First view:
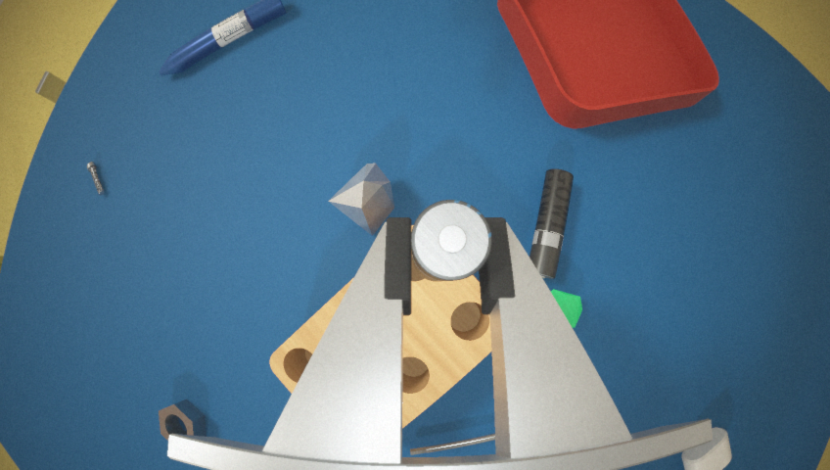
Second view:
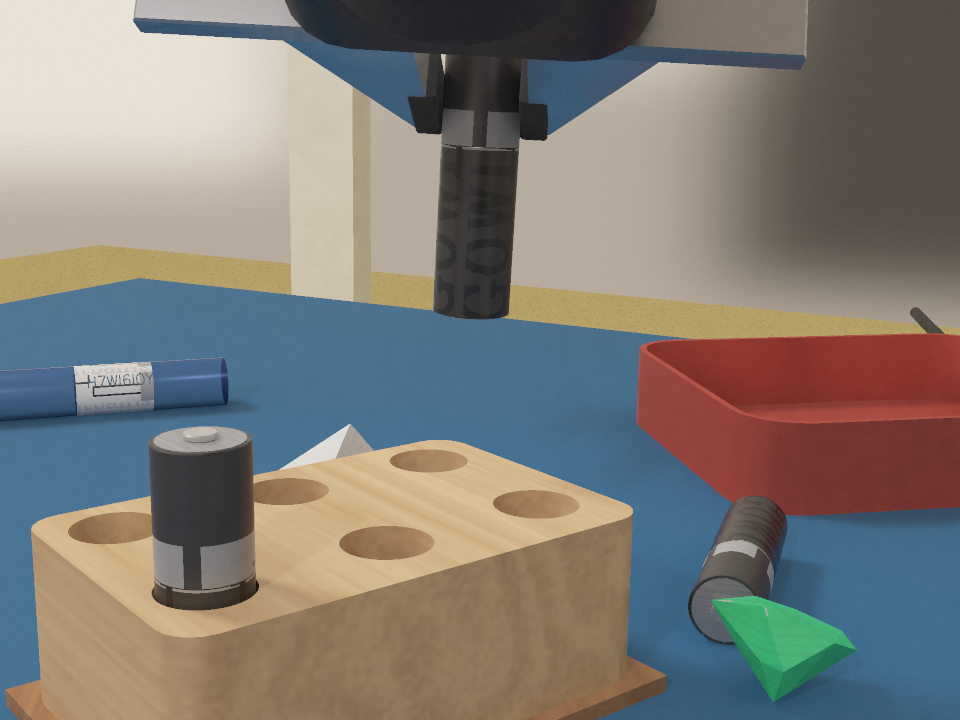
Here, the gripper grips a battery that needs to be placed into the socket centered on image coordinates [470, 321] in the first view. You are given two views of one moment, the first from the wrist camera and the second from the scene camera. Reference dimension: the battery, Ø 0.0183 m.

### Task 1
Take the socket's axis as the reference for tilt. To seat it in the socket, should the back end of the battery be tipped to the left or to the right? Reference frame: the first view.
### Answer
left

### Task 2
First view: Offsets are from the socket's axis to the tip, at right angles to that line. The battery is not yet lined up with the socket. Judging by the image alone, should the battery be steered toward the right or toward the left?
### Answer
Toward the right

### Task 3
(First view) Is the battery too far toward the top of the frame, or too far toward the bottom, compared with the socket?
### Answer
Too far toward the top
